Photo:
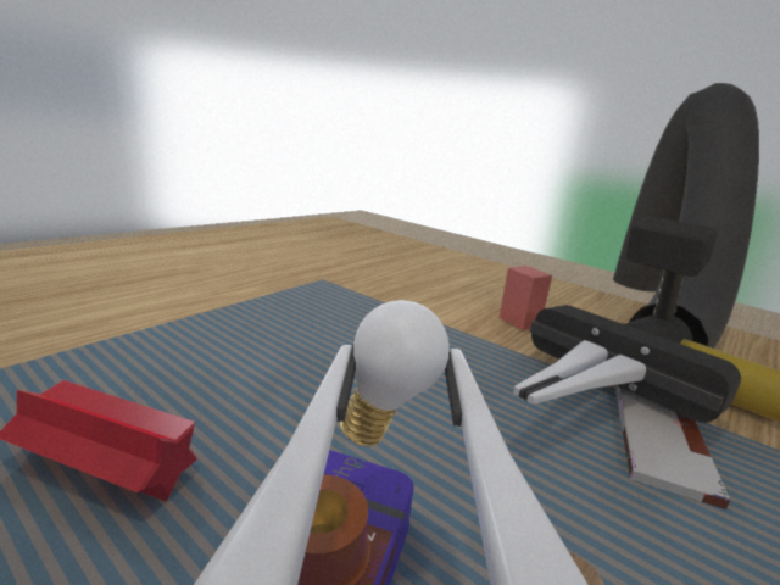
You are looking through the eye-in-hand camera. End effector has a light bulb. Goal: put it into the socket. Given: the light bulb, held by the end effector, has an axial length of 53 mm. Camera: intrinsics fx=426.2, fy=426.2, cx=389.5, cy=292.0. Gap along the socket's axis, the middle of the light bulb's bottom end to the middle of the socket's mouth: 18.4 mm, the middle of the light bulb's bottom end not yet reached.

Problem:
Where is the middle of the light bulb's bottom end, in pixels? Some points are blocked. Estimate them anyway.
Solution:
[360, 431]
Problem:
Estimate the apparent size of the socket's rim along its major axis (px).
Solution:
54
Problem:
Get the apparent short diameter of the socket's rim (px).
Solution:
44
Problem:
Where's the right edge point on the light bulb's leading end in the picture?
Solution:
[379, 437]
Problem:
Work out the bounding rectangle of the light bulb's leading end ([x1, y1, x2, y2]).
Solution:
[340, 417, 379, 446]
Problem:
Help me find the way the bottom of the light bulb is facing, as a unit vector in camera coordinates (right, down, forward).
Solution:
[-0.40, 0.87, 0.28]
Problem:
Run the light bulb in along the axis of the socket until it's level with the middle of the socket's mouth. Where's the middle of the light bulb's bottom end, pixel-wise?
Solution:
[357, 470]
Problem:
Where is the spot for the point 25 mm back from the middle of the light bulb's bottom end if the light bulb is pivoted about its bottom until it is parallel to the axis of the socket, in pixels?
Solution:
[364, 372]
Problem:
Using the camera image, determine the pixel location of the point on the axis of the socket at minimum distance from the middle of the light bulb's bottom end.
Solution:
[322, 467]
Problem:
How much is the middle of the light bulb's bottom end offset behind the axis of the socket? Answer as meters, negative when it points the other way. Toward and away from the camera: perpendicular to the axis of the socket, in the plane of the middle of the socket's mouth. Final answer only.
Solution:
0.0182
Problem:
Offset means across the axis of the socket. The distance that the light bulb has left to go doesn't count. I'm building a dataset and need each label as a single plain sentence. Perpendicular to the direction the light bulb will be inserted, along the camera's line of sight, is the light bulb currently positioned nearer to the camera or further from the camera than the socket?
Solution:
It is positioned further from the camera.
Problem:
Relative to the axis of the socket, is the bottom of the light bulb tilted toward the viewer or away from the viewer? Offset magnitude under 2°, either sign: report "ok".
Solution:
ok
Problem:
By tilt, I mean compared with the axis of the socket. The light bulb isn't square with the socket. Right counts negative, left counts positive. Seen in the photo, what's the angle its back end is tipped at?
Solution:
-19°
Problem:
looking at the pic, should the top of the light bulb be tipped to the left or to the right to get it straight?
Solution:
left
